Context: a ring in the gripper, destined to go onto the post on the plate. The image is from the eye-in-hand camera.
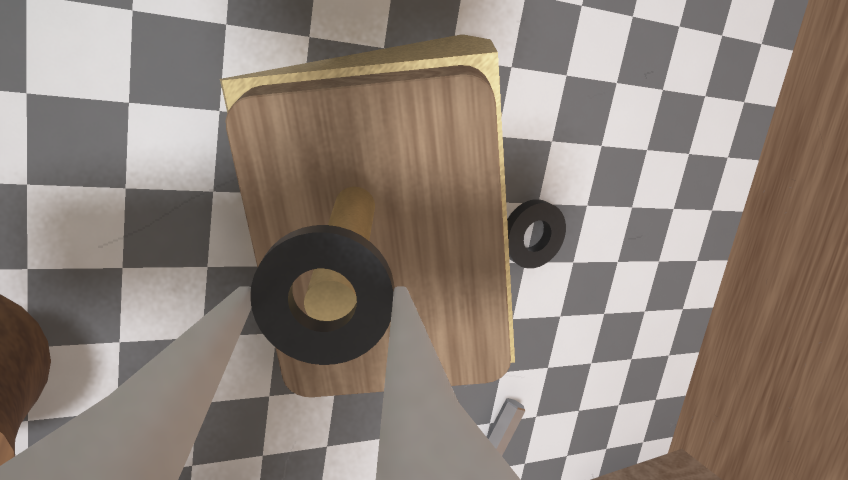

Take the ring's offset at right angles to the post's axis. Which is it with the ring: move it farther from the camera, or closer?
Move it farther from the camera, 8.6 mm.

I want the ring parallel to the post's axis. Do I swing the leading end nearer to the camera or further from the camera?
Nearer

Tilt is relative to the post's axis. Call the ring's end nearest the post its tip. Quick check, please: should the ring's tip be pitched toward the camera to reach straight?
Yes
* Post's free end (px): [330, 304]
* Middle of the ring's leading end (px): [325, 290]
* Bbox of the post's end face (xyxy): [304, 280, 357, 327]
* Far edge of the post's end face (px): [325, 326]
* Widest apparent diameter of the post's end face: 54 px
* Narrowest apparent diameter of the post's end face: 46 px
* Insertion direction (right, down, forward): [0.00, -0.42, 0.91]
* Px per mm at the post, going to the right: 4.9
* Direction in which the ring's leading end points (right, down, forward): [-0.02, -0.30, 0.95]

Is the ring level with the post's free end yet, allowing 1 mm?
No
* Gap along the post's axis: 9.9 mm
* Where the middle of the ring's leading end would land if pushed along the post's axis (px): [332, 266]
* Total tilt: 7 deg
